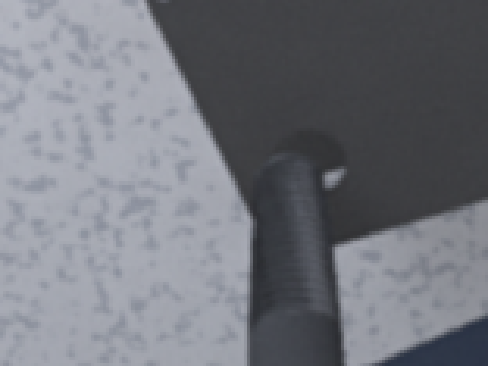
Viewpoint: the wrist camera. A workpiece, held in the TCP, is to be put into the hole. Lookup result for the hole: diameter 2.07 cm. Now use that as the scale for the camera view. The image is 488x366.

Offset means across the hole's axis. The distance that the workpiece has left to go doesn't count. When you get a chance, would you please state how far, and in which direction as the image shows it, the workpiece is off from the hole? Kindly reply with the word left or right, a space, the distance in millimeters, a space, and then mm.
left 5.2 mm
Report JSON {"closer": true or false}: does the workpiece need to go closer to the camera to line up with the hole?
{"closer": true}
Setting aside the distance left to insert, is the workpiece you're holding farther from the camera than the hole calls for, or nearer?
Farther
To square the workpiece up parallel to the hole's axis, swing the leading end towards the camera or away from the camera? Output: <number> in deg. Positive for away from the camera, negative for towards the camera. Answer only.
0
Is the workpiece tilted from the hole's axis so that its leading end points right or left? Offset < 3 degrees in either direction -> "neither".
neither
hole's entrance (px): (308, 164)
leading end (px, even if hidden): (289, 183)
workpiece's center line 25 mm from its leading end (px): (291, 238)
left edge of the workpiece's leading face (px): (255, 185)
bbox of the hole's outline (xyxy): [269, 130, 347, 197]
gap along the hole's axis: 2.5 mm
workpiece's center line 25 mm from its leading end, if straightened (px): (291, 238)
